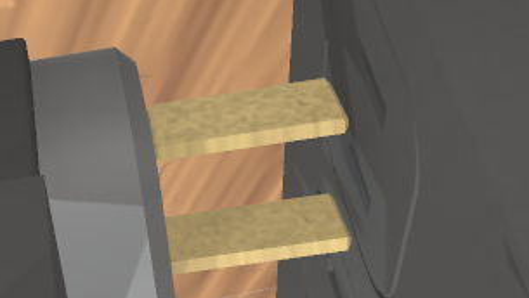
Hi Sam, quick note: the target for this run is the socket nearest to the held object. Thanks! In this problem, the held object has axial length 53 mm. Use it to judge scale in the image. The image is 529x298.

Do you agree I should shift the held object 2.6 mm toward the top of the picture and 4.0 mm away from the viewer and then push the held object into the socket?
No. That move goes the wrong way. Roll the held object 19 degrees clockwise, as seen from its tail end. Move the held object 2.6 mm toward the top of the picture and 4.0 mm toward the viewer. Then guide it straight in.
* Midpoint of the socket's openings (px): (363, 129)
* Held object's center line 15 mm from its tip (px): (168, 189)
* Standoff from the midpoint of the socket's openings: 1.5 mm
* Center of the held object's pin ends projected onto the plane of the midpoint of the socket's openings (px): (358, 161)
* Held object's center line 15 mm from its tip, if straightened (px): (168, 190)
